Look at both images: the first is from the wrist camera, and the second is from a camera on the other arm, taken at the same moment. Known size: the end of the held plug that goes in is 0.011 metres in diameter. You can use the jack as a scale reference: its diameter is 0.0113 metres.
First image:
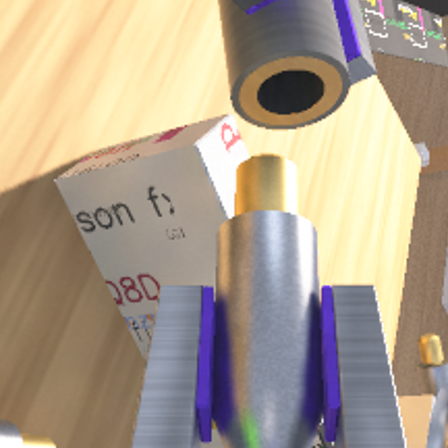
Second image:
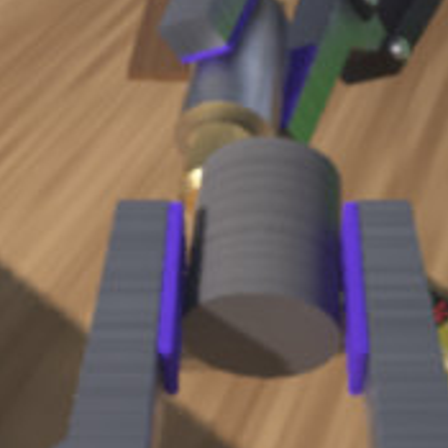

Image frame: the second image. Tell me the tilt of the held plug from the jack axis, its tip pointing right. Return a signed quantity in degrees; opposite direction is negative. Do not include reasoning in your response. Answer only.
-4
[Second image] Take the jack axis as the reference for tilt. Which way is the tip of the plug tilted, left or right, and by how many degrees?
Left, 4 degrees
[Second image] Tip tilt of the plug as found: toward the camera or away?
As found, the tip is tilted 6° toward the camera.
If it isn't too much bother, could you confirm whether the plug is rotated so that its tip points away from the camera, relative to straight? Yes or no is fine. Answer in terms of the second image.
No
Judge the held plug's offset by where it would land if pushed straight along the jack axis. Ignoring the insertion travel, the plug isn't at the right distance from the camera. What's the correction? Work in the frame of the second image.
Bring it closer to the camera.
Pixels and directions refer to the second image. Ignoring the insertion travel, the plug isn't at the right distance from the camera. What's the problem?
It's too far from the camera.
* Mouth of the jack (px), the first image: (290, 92)
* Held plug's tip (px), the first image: (266, 165)
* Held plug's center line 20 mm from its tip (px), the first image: (267, 268)
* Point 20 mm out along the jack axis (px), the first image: (309, 195)
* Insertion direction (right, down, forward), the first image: [-0.13, -0.85, 0.51]
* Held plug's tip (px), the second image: (211, 203)
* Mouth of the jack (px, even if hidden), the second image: (270, 184)
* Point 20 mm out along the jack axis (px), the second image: (277, 82)
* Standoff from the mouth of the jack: 4.7 mm
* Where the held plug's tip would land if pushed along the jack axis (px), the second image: (208, 229)
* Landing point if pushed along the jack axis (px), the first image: (263, 144)
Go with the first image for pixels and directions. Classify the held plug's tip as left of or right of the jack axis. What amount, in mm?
6.0 mm left
